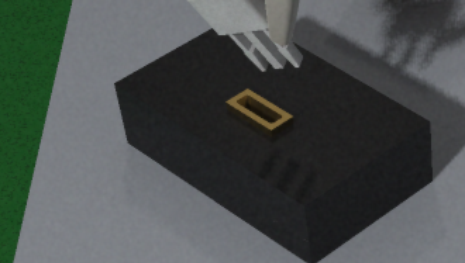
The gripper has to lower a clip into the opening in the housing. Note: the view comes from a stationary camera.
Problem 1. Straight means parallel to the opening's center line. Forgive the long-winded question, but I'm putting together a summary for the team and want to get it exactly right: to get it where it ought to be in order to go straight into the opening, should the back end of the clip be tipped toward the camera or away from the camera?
Away
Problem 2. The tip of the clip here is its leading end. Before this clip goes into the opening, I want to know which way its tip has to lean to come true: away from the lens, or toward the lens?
Toward the lens
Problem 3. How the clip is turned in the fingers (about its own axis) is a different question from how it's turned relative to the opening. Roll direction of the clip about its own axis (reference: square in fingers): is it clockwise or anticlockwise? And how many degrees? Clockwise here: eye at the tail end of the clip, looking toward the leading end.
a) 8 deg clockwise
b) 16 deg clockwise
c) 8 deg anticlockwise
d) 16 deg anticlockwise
d
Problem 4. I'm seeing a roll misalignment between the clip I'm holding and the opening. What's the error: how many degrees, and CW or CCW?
23° CCW
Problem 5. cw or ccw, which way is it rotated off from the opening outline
ccw
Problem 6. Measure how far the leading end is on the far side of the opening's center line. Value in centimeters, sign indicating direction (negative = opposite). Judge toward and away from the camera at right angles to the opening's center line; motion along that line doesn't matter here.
-0.2
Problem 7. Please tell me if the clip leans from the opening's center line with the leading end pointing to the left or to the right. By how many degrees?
28 deg right
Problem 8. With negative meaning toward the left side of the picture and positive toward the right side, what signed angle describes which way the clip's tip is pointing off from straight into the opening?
+28°
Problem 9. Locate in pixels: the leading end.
[282, 63]
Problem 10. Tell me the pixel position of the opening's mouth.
[259, 109]
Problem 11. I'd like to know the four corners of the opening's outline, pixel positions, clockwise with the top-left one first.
[235, 101], [247, 94], [283, 116], [271, 124]
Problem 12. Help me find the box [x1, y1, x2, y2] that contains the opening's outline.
[235, 94, 283, 124]
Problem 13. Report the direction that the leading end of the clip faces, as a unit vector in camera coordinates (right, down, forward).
[0.43, 0.49, 0.75]
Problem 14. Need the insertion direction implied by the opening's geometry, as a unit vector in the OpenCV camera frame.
[-0.01, 0.69, 0.72]
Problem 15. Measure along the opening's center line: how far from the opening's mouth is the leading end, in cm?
1.9 cm
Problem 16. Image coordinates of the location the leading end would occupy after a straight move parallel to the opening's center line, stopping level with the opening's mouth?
[288, 109]
